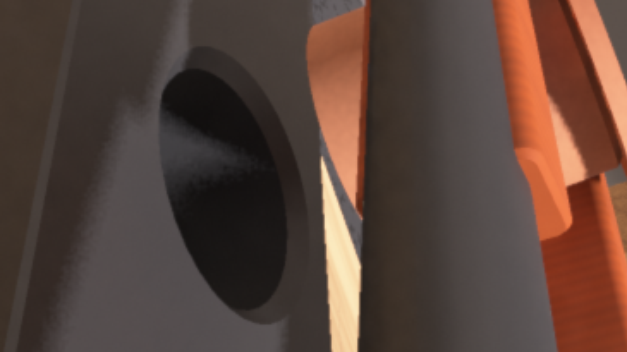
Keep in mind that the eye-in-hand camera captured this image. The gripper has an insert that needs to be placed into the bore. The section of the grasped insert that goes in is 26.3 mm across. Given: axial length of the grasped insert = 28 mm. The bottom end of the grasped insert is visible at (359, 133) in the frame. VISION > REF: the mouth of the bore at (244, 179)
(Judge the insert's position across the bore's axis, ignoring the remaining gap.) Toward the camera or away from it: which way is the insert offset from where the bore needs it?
Away
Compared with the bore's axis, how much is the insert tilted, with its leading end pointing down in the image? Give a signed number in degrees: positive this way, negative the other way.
2.2
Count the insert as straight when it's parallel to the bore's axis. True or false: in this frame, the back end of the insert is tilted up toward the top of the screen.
True
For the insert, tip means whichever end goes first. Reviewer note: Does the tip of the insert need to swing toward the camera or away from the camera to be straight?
The tip needs to swing 3.1° away from the camera.
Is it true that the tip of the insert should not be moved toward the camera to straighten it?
Yes
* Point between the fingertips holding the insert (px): (500, 59)
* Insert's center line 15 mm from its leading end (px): (485, 87)
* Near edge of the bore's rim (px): (181, 201)
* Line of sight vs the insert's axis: 75.6°
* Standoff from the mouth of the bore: 14 mm
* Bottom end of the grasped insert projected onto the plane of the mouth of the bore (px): (245, 171)
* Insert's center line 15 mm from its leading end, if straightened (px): (485, 92)
